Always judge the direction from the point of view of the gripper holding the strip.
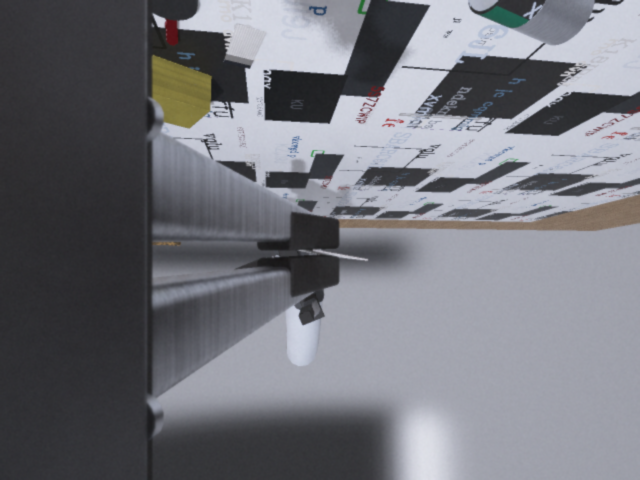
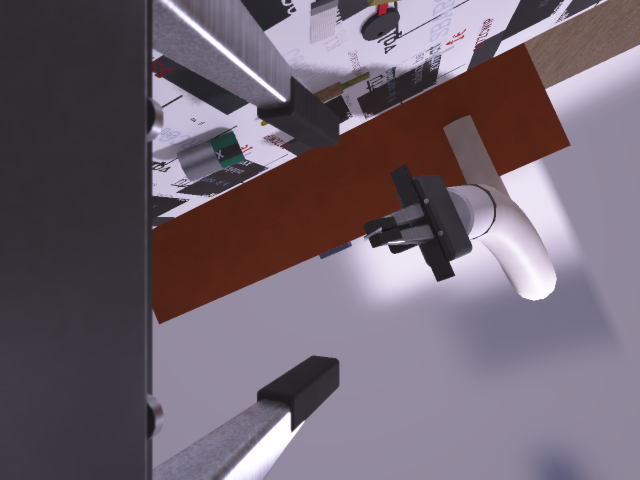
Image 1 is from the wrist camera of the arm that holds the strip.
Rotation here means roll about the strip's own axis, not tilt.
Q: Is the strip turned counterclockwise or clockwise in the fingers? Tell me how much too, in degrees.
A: Clockwise, 10°

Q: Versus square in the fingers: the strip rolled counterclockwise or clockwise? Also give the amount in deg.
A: Clockwise, 10°
